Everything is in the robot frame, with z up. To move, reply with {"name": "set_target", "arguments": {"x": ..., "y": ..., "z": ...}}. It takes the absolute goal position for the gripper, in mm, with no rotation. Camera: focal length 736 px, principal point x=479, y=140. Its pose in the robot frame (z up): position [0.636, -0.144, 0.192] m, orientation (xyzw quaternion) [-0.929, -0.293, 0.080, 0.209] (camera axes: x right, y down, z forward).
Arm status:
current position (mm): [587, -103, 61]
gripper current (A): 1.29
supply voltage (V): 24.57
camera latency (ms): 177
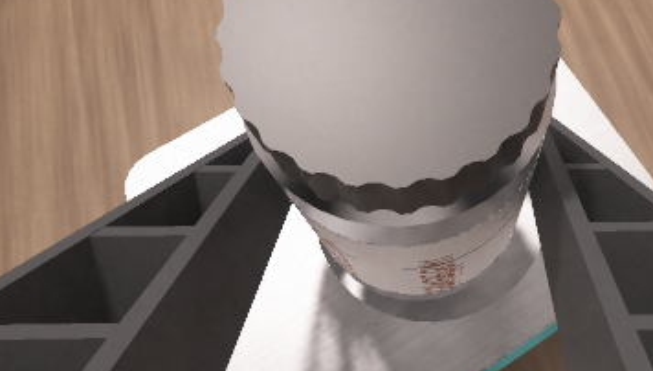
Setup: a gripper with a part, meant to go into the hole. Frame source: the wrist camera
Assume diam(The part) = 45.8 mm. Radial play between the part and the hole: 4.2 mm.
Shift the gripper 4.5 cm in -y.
{"name": "set_target", "arguments": {"x": 587, "y": -148, "z": 61}}

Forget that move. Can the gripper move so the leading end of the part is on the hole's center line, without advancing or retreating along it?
{"name": "set_target", "arguments": {"x": 589, "y": -101, "z": 61}}
